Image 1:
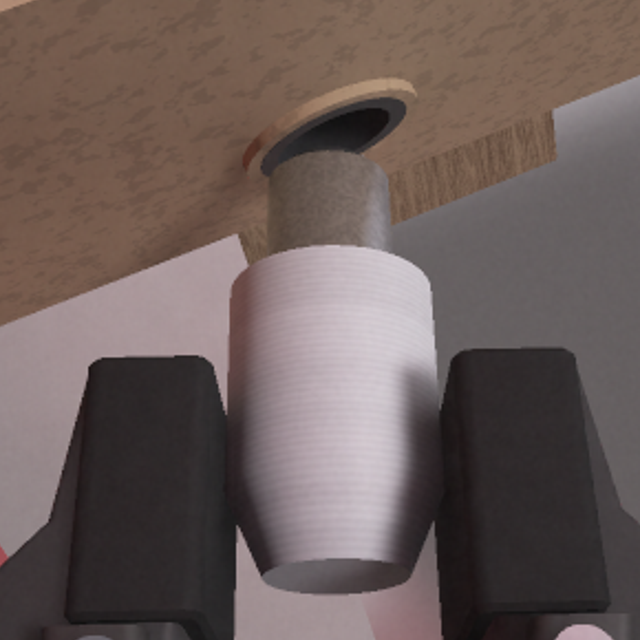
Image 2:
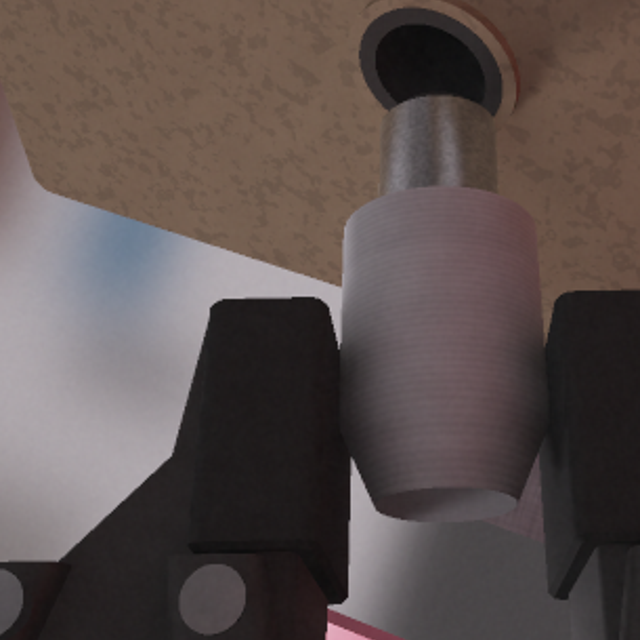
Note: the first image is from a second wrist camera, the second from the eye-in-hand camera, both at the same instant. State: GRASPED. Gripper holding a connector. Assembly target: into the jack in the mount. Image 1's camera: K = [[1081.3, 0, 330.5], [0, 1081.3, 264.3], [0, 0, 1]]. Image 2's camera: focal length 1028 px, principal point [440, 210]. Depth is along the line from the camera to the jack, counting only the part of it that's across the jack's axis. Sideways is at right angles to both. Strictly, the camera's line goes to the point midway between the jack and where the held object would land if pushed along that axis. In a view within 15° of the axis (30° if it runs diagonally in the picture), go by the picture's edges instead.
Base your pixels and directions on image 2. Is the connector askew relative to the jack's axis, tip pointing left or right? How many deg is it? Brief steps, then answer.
Tip at [437, 115]
30 mm back along its center line: [443, 395]
If it were straight, that would be at [308, 331]
The difference has a component of 153.2 px right
At about 11.58 px/mm, that's 153.2 / 11.58 = 13.2 mm
Its rear end leans asin(13.2 / 30) = 26° that way, so its tip points left
So: 26° left
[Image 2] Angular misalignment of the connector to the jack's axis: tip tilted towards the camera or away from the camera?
Towards
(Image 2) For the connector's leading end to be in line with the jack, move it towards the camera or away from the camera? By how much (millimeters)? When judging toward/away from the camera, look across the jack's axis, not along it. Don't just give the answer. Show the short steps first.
Image 2: tip at [437, 115], jack at [429, 74]
Image 1: tip at [327, 170], jack at [334, 139]
Let g be the gap along the axis, d the offset away from image 2's camera, and s the offset to the right in image 2
s ≈ 2.9 mm
In image 2 it looks 3.1 mm out along the axis: 0.68 g + 0.74 d - 0.01 s = 3.1
In image 1 it looks 2.5 mm out along the axis: 0.95 g - 0.27 d - 0.18 s = 2.5
Solving: g = 3.5 mm, d = 1.0 mm
So: 1.0 mm towards
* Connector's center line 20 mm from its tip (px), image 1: [331, 355]
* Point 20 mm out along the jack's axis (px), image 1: [414, 317]
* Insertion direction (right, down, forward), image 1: [-0.39, -0.89, 0.22]
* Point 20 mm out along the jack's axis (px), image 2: [350, 200]
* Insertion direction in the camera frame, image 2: [0.36, -0.66, 0.66]
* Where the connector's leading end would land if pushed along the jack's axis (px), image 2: [449, 95]
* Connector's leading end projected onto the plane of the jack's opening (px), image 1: [314, 140]
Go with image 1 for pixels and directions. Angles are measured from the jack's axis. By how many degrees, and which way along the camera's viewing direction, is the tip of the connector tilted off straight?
20° away from the camera
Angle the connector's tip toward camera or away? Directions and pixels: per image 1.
toward
